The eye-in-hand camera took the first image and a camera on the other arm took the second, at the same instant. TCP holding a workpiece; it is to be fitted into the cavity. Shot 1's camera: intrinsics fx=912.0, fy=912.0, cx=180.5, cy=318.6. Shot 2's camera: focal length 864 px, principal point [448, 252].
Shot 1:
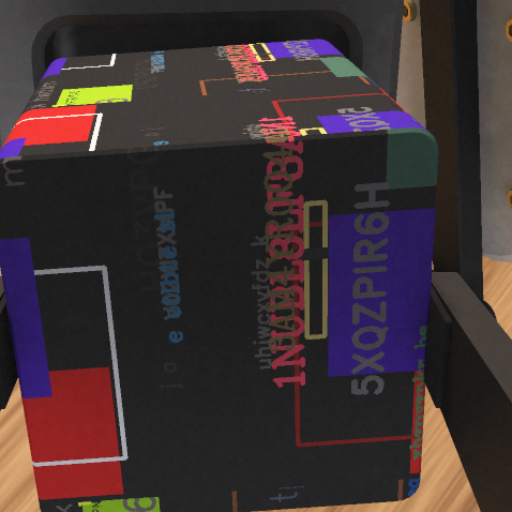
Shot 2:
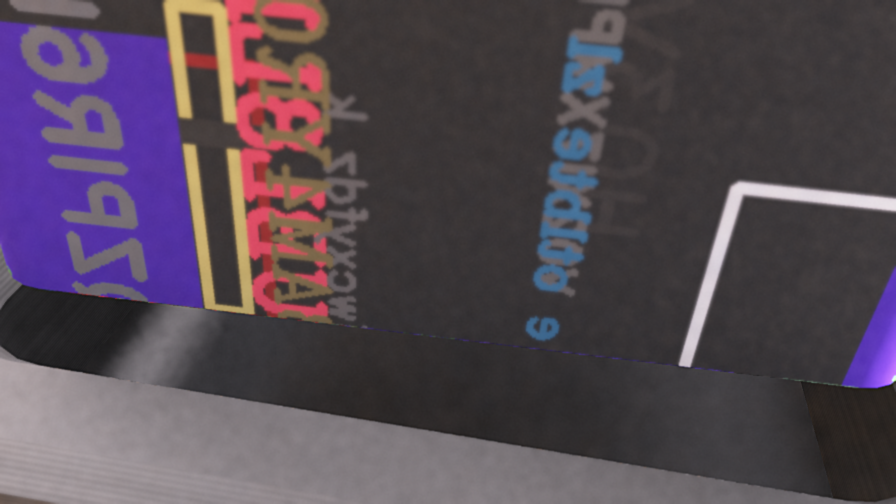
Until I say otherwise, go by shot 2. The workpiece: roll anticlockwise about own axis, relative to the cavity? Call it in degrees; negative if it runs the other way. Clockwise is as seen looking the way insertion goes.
2.5

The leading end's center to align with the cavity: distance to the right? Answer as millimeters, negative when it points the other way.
1

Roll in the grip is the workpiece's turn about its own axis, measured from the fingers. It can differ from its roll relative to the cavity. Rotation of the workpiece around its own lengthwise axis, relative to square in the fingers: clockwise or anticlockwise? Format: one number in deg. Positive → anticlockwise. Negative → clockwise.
2.5

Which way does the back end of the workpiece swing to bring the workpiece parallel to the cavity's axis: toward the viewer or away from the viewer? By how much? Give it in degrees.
away, 2.2 deg

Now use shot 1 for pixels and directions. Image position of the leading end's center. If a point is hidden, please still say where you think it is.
[198, 188]

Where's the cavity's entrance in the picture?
[198, 176]

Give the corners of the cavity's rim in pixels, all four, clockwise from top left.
[40, 27], [353, 20], [337, 307], [64, 311]

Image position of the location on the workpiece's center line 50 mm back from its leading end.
[215, 299]

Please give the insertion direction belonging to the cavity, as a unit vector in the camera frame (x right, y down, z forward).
[0.01, -0.42, 0.91]

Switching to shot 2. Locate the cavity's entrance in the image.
[488, 167]

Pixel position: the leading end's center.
[477, 128]

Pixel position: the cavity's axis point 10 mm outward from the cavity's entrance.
[501, 45]

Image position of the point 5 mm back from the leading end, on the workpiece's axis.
[482, 67]

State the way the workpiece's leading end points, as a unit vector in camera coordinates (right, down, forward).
[-0.06, 0.81, 0.58]

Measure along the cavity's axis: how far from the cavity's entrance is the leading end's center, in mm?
3 mm

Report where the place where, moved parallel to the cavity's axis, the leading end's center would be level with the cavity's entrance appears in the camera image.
[473, 165]

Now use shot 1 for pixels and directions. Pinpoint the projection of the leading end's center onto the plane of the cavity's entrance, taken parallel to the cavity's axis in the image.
[198, 182]
